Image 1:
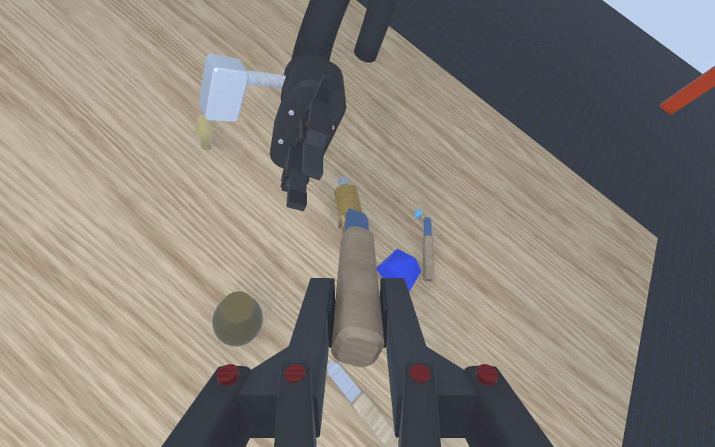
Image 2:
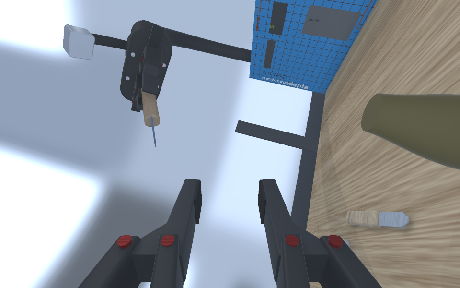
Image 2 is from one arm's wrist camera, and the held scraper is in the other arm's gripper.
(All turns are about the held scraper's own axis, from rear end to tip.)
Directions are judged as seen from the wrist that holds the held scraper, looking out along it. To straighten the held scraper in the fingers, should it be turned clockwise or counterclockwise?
Counterclockwise
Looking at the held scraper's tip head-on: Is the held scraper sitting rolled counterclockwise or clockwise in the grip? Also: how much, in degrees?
Counterclockwise, 21.0°
